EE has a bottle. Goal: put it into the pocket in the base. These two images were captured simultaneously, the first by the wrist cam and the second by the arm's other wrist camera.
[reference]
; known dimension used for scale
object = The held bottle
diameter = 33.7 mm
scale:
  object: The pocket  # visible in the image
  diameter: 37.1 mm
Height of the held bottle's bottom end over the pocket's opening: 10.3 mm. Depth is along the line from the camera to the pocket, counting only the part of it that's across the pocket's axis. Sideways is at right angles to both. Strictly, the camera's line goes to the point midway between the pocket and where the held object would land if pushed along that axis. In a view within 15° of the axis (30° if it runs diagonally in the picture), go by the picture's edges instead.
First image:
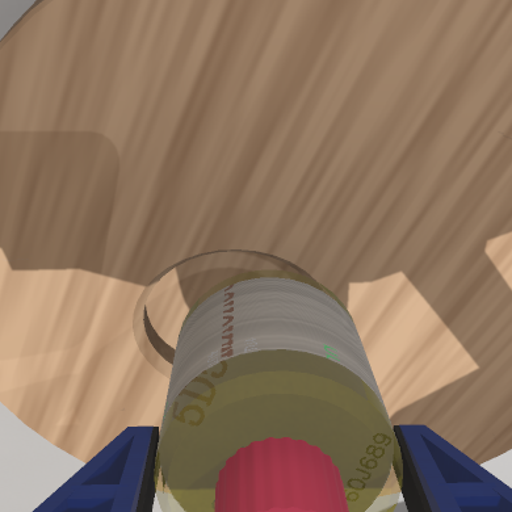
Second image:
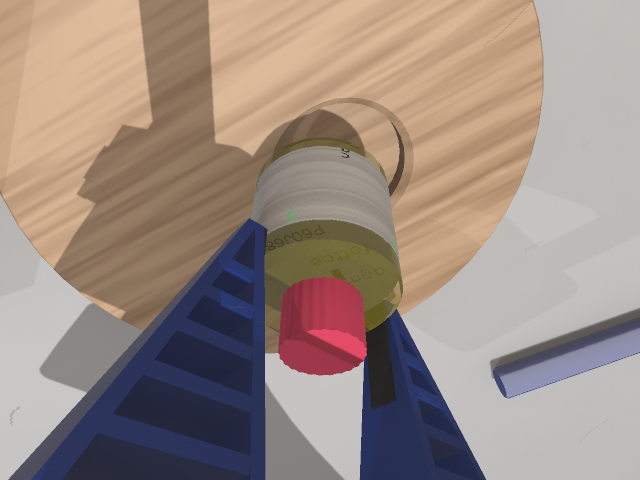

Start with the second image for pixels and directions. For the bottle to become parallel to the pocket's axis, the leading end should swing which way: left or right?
Left

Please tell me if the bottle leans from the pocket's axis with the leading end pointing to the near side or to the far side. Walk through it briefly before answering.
Leading end at (321, 187)
30 mm back along its center line: (322, 277)
If it were straight, that would be at (347, 251)
The difference has a component of 16.7 px to the far side
At about 3.76 px/mm, that's 16.7 / 3.76 = 4.4 mm
Its rear end leans asin(4.4 / 30) = 8° that way, so its leading end points to the near side
=> Near side

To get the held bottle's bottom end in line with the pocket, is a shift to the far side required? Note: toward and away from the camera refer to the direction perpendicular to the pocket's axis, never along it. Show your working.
The second image: leading end at (321, 187), pocket at (343, 170)
The first image: leading end at (267, 348), pocket at (233, 328)
Let g be the gap along the axis, d the offset away from the second image's camera, and s the offset to the right in the second image
s ≈ -7.2 mm
In the second image it looks 1.2 mm out along the axis: 0.46 g + 0.89 d + 0.05 s = 1.2
In the first image it looks 3.9 mm out along the axis: 0.71 g - 0.31 d + 0.63 s = 3.9
Solving: g = 10.3 mm, d = -3.6 mm
=> Yes
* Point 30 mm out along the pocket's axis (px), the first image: (236, 457)
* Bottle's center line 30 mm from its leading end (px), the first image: (276, 455)
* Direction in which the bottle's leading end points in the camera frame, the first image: [0.01, -0.30, 0.95]
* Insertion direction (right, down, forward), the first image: [-0.02, -0.57, 0.82]
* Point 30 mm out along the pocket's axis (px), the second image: (371, 224)
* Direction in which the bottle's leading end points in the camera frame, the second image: [0.00, -0.72, 0.69]
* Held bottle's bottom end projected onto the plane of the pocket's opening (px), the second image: (315, 171)
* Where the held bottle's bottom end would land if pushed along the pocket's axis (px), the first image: (264, 310)

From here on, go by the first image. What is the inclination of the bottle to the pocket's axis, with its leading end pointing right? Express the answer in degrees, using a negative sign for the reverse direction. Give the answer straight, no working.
1
